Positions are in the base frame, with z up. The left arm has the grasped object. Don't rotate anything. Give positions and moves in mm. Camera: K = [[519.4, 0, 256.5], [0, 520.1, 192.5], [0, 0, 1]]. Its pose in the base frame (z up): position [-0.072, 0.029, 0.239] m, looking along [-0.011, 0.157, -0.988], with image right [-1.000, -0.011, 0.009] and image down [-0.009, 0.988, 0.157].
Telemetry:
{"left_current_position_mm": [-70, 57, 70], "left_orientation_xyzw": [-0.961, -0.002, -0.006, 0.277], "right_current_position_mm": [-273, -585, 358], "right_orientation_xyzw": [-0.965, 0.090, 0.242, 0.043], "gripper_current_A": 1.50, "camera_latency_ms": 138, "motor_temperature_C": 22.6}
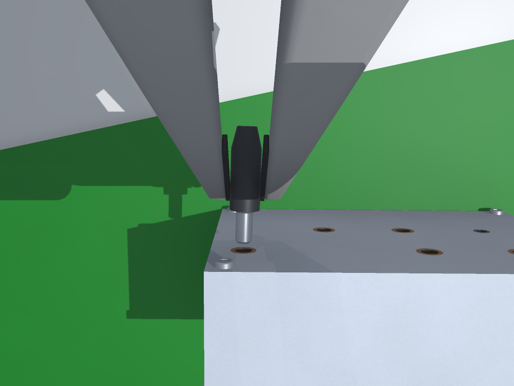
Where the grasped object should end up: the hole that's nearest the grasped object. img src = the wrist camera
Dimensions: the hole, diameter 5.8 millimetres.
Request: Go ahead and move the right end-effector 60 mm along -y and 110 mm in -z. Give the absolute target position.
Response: [-273, -645, 248]

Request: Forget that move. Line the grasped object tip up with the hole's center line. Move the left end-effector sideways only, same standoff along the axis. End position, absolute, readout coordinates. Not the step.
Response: [-70, 57, 70]

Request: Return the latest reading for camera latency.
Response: 138 ms
